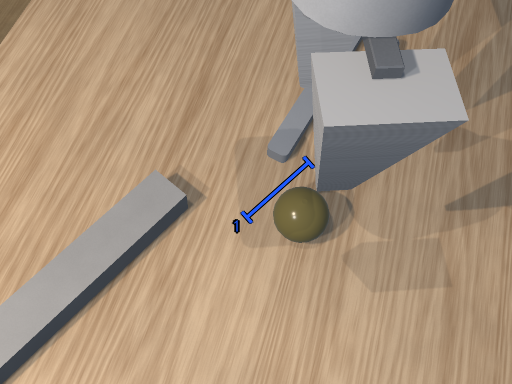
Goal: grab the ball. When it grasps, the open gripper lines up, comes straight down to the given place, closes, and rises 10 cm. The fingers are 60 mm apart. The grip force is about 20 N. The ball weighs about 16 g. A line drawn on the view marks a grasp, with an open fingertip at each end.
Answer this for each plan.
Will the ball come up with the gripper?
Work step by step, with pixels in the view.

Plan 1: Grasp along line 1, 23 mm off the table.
Open fingertips: (246, 217) and (308, 162)
Way in: clear.
The fingers overlap it by 7 mm from their tips.
They only catch its edge, so the first finger pushes it aside.
Answer: No
